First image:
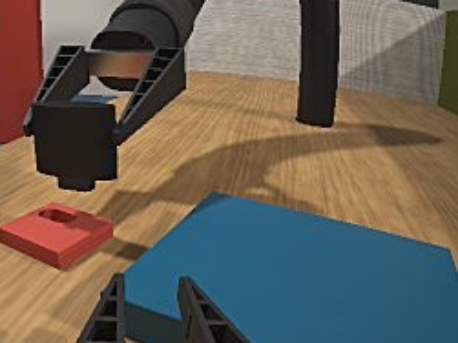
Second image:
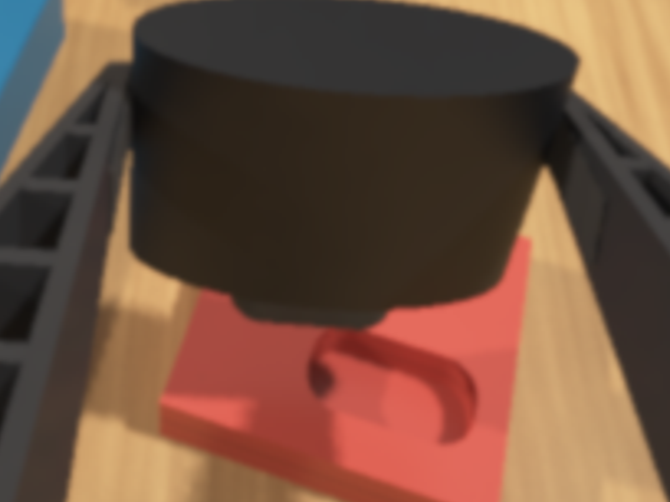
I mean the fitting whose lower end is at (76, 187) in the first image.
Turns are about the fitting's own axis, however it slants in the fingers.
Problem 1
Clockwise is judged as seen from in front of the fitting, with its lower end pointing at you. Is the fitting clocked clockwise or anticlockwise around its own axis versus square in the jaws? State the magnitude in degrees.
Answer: 0°
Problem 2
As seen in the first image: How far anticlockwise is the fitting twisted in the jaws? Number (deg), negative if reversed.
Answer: 0
